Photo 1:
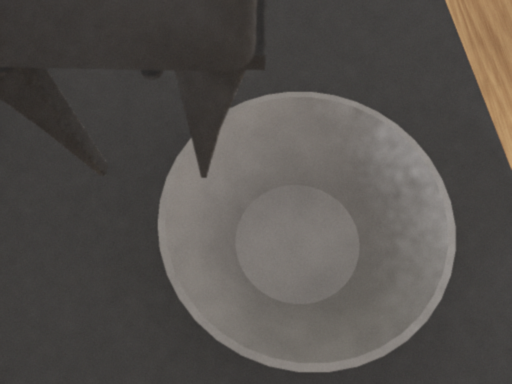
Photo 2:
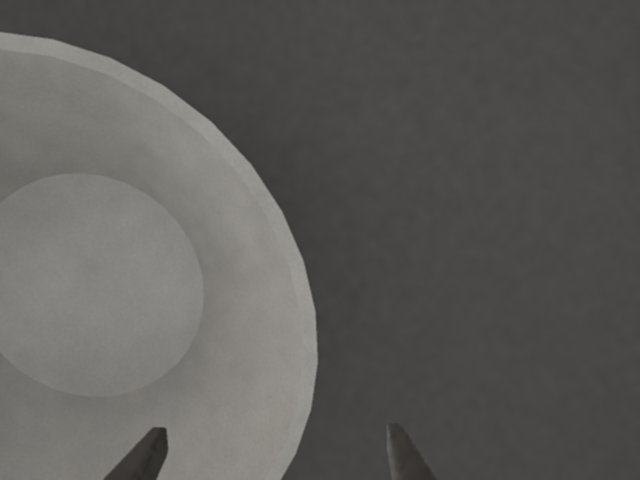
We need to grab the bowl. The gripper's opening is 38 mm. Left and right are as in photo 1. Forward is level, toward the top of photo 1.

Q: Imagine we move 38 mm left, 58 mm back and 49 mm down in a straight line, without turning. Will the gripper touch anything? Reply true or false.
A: false
